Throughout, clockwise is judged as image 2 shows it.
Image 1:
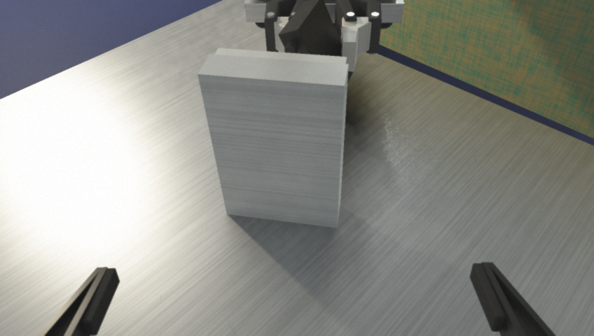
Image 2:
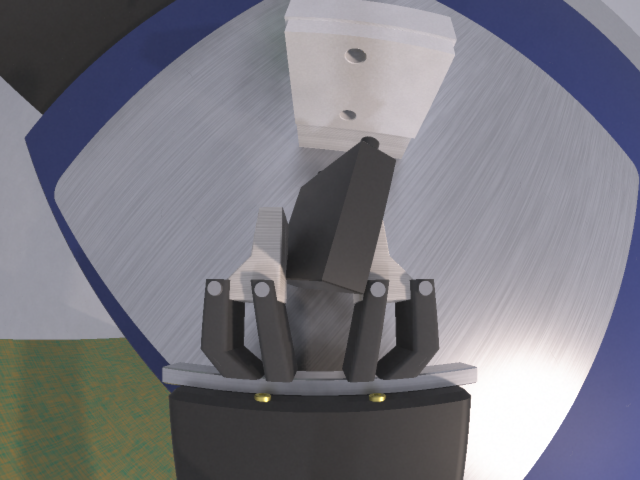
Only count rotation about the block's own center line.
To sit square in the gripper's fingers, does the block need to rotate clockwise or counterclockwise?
counterclockwise
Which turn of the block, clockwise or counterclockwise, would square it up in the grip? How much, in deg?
counterclockwise, 24.1°
